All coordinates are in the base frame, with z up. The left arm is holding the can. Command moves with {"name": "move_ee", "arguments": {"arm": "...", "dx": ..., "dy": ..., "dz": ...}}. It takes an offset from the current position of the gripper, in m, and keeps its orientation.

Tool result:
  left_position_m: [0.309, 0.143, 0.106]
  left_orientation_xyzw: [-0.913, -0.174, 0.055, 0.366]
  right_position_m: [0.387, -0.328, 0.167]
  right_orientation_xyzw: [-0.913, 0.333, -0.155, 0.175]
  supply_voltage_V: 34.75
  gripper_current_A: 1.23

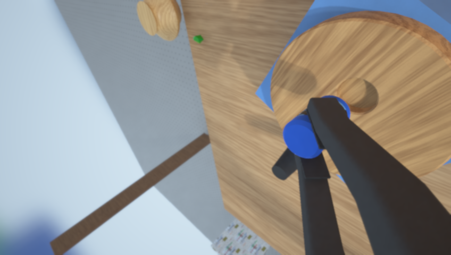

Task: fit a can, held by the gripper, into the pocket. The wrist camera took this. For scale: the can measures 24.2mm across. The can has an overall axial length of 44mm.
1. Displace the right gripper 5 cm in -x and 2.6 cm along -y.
{"name": "move_ee", "arguments": {"arm": "right", "dx": -0.050, "dy": -0.026, "dz": 0.000}}
